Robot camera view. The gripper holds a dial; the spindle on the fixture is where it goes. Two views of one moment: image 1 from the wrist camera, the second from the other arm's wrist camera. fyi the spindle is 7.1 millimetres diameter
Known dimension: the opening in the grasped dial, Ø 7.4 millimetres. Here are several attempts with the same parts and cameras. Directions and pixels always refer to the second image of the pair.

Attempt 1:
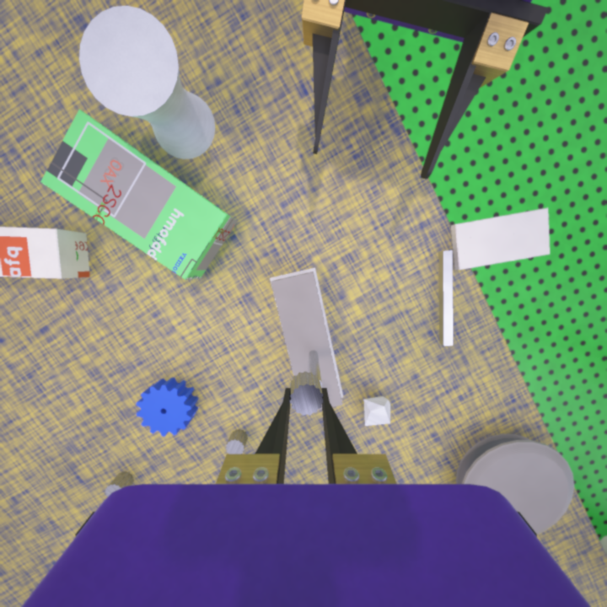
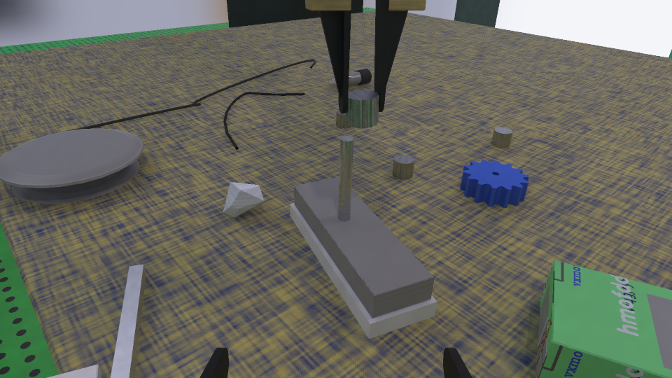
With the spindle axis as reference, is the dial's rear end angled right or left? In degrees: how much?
3° left
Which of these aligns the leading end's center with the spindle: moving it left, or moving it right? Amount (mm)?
7.4 mm left

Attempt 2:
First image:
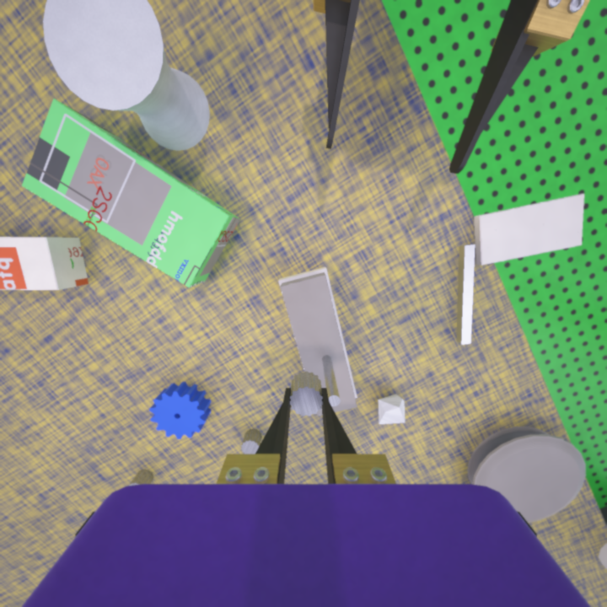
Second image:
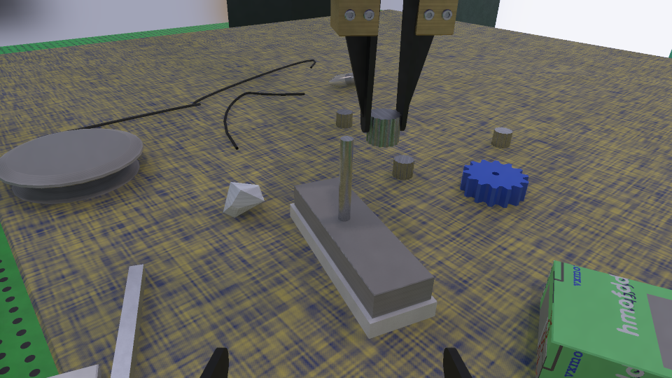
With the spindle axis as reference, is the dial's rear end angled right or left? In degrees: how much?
0°
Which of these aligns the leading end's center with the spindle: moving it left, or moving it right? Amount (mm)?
18.2 mm left

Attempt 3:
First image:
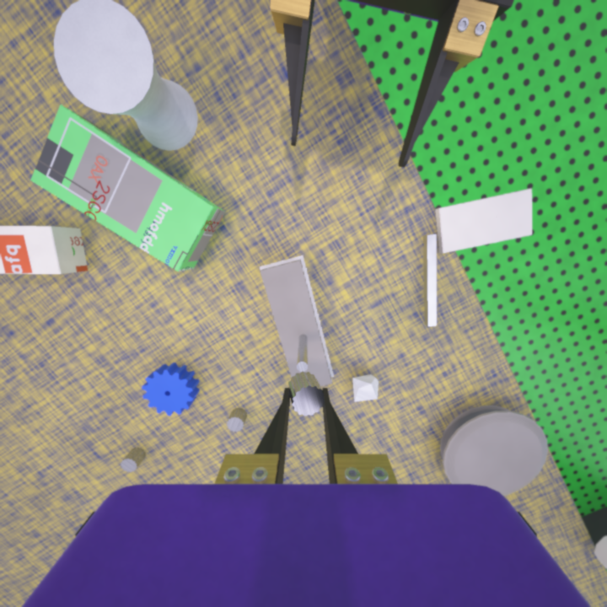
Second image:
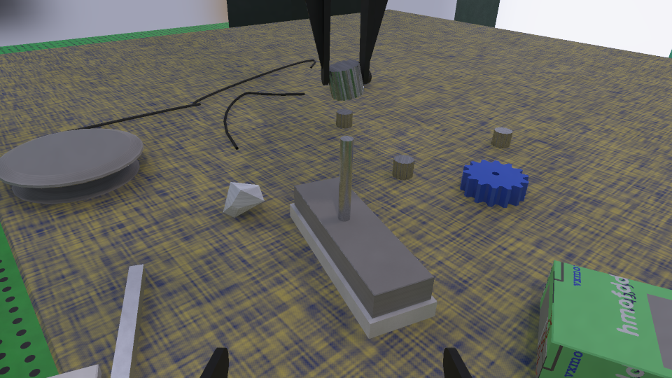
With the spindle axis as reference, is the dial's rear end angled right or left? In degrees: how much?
13° left
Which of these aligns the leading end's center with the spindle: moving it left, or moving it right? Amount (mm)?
0.2 mm right

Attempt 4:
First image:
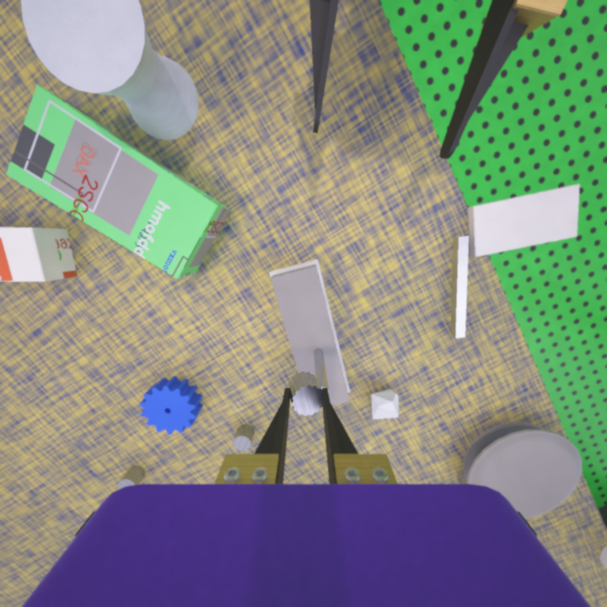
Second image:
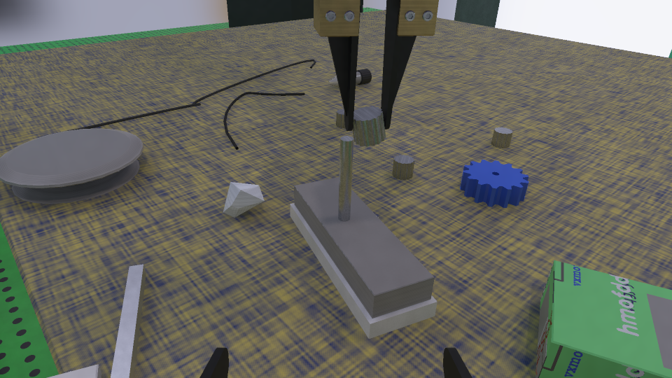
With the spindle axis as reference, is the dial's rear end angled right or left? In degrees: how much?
11° left
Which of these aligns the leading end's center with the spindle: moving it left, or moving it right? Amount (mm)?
11.9 mm left

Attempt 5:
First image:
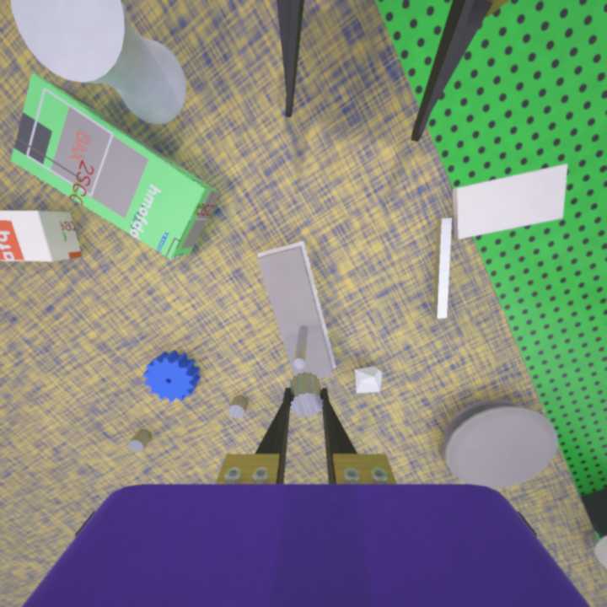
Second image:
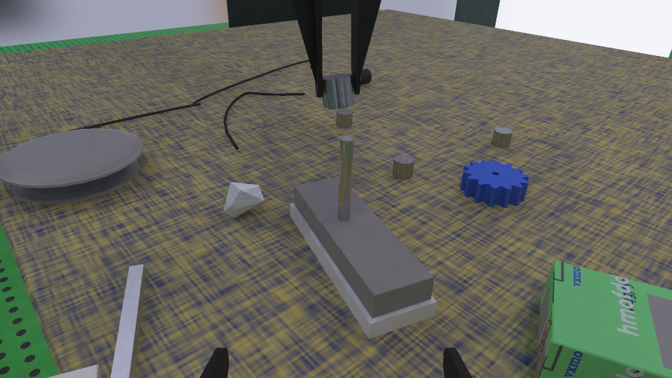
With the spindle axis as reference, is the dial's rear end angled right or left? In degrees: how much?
8° left
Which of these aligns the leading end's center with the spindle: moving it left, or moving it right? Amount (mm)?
4.3 mm right
